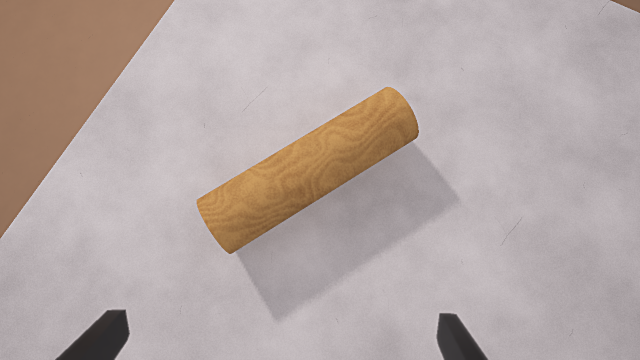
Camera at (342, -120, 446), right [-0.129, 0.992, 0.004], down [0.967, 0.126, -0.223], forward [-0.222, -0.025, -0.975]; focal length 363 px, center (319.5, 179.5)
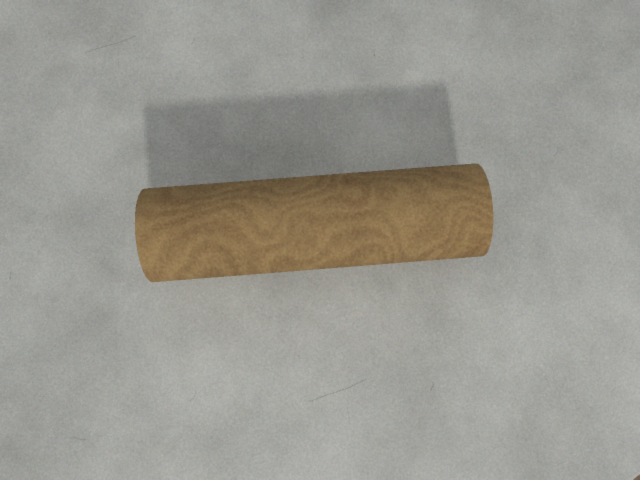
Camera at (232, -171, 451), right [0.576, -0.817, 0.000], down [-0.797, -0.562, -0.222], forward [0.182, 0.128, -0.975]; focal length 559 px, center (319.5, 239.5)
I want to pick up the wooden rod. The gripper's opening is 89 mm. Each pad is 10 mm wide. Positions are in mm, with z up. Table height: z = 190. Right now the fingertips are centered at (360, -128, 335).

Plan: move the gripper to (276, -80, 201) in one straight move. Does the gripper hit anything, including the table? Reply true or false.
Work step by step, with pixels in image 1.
Path of the gripper's tip: (282, 323) to (387, 172)
Height above the table: 145 mm to 11 mm
After 133 mm, a finger hits the wooden rod at (300, 185).
Answer: true
